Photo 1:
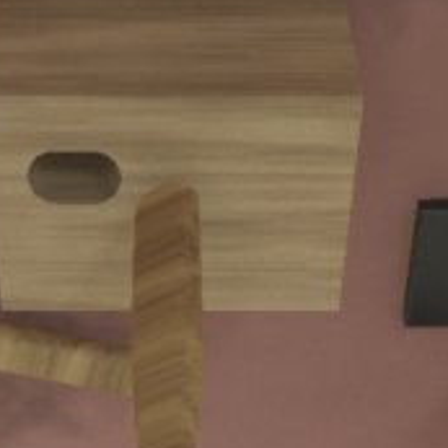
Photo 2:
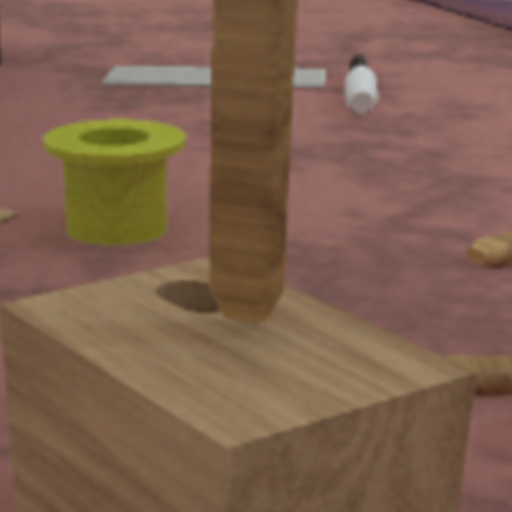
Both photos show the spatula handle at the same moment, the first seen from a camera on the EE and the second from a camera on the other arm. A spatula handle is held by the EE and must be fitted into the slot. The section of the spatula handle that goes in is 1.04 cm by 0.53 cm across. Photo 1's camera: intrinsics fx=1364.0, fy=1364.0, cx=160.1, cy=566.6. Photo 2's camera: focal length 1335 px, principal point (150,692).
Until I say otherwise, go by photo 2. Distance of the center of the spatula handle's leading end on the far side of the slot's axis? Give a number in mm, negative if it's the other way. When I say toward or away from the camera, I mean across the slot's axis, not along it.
-12.2
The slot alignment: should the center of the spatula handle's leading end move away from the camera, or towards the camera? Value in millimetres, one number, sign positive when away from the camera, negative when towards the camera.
12.2
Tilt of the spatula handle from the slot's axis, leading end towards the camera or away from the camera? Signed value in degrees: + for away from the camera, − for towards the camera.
0
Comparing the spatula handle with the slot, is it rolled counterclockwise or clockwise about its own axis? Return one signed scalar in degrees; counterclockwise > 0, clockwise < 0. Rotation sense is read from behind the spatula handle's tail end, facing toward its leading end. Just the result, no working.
29
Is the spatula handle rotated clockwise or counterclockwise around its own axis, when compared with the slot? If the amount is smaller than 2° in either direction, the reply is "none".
Counterclockwise
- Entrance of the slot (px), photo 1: (74,178)
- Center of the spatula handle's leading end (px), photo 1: (166,193)
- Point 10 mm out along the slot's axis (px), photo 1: (71,215)
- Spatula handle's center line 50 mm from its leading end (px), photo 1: (167,410)
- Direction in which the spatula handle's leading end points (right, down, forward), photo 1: [0.00, -0.73, 0.68]
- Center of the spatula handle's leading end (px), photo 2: (245,316)
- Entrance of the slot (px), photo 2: (196,296)
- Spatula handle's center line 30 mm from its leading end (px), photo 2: (252,72)
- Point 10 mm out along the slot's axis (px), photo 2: (197,224)
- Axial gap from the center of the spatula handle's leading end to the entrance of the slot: 1.6 mm
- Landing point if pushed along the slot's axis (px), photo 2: (244,328)
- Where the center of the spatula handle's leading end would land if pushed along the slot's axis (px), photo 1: (166,187)
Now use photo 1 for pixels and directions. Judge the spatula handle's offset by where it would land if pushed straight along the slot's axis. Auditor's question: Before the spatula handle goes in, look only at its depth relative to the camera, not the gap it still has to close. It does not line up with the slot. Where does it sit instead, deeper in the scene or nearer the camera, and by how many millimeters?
Deeper in the scene, 0.9 mm
